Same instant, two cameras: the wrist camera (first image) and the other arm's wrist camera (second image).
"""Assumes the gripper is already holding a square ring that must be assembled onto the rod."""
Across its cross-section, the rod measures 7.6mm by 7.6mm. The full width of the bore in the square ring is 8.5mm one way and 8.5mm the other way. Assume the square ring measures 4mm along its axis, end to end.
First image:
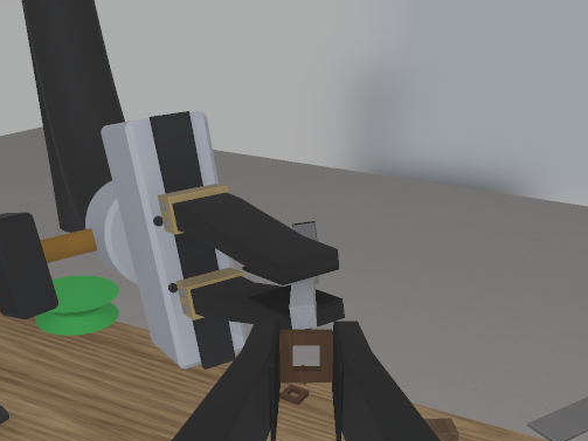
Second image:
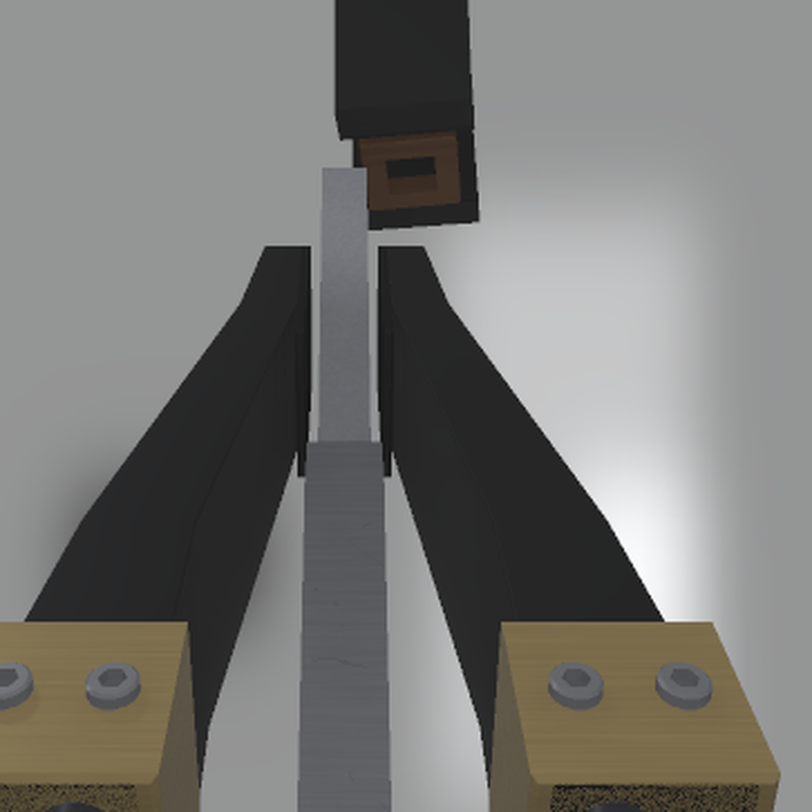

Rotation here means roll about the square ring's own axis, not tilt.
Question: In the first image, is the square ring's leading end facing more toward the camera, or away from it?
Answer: away

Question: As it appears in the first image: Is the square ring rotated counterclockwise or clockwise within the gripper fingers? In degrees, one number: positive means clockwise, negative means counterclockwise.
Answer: 0
